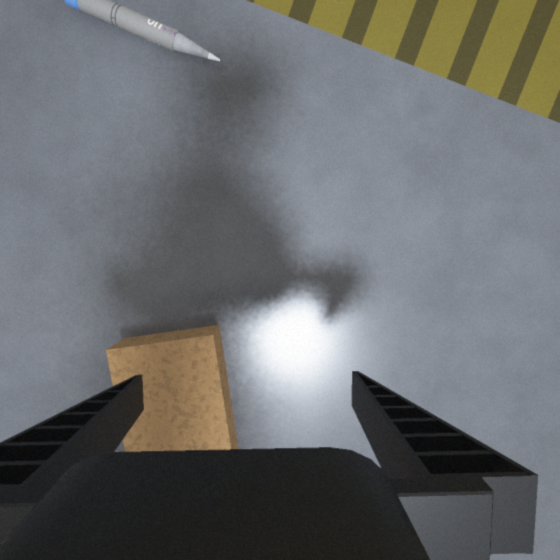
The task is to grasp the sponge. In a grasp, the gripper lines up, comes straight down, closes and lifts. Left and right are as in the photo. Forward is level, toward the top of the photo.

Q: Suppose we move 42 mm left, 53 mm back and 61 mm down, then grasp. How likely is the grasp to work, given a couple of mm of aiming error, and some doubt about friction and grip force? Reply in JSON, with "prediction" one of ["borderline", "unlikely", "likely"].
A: {"prediction": "likely"}

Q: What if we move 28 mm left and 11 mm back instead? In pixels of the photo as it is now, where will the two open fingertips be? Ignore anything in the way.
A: [79, 417] and [288, 413]

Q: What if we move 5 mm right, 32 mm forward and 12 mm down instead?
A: [159, 314] and [357, 311]
